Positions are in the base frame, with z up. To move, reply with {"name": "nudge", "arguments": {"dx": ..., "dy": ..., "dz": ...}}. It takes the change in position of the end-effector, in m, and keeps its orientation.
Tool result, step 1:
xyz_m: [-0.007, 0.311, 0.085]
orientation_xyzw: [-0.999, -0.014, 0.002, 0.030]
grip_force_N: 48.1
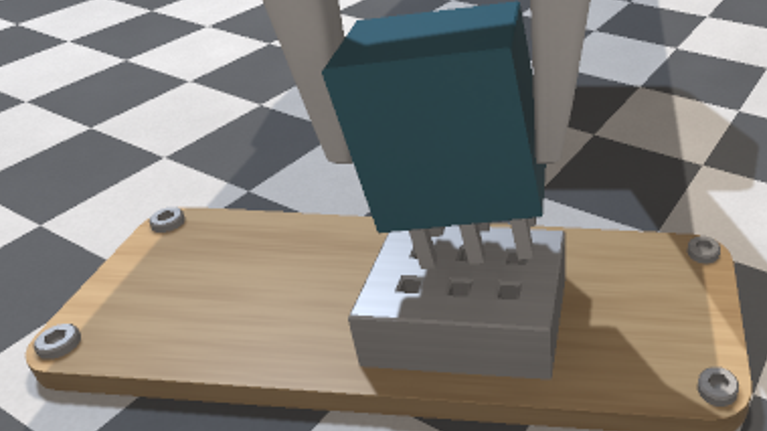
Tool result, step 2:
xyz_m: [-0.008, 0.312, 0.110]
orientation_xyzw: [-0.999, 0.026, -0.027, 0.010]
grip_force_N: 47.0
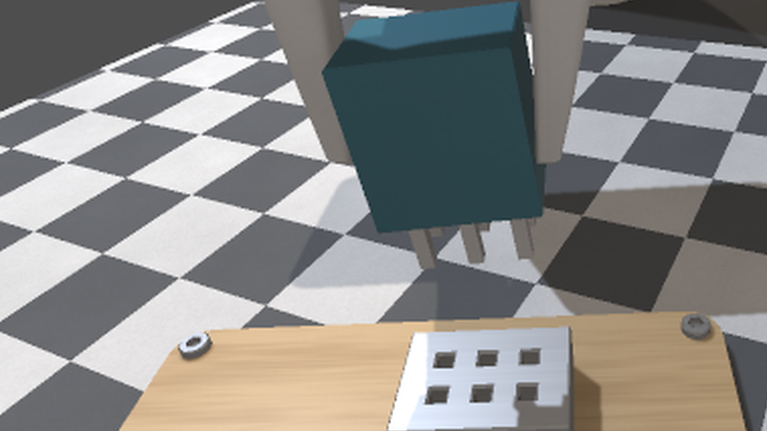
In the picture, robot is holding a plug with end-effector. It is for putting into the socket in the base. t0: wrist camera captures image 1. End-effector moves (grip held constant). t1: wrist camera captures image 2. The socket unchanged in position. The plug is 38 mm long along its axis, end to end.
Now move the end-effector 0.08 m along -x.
{"name": "nudge", "arguments": {"dx": -0.080, "dy": 0.000, "dz": 0.000}}

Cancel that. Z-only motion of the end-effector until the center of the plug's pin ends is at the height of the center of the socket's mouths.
{"name": "nudge", "arguments": {"dx": 0.000, "dy": 0.000, "dz": -0.028}}
